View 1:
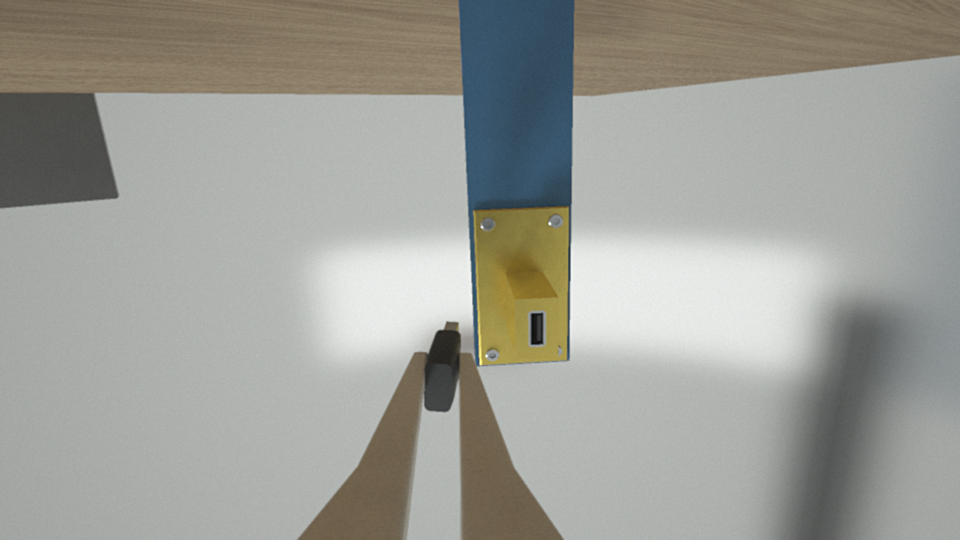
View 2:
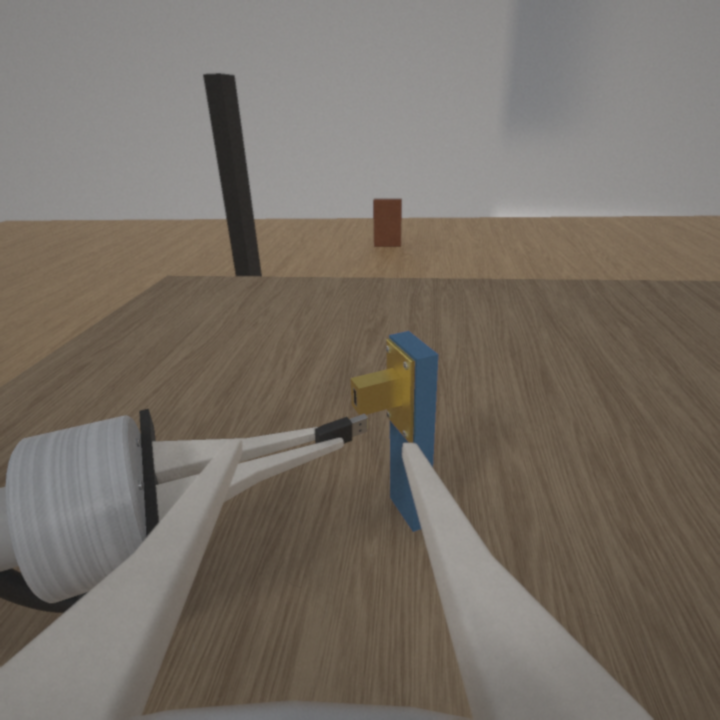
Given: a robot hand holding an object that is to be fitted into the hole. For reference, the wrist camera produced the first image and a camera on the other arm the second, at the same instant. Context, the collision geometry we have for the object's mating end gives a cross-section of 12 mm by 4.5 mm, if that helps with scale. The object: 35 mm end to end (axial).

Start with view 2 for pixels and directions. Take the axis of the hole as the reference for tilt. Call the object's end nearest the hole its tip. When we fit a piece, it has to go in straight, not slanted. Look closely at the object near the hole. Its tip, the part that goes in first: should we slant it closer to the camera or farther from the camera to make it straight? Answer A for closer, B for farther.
A

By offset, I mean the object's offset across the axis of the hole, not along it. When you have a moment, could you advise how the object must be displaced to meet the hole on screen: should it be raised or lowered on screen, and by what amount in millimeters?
Raised, 18 mm

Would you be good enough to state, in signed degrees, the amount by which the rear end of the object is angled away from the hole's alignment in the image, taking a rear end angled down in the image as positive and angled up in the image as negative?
+3.8°

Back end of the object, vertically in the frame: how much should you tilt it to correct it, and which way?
3.8°, up

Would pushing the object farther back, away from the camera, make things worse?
No

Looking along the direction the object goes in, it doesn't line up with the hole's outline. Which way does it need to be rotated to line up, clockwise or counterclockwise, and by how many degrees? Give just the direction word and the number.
counterclockwise 4.8
